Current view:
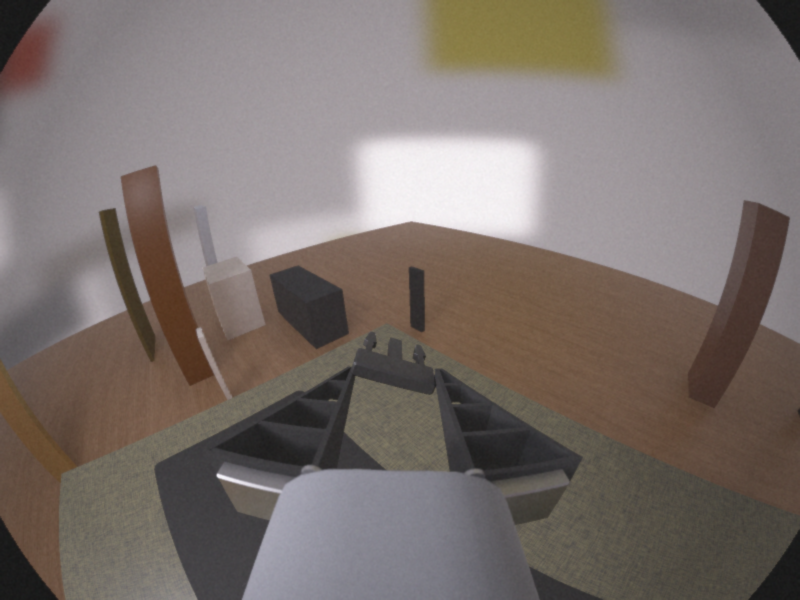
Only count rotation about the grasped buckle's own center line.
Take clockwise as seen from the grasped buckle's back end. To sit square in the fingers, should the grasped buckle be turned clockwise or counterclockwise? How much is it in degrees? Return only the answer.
15 degrees counterclockwise
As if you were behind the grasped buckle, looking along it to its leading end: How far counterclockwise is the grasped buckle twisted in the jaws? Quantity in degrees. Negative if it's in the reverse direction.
-15
